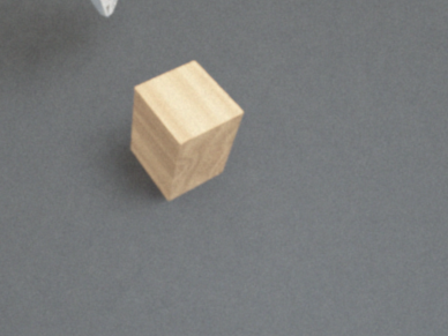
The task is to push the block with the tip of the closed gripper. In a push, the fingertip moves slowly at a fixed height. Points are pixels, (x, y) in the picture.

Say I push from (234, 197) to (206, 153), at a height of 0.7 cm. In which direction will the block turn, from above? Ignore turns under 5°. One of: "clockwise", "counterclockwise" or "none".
counterclockwise
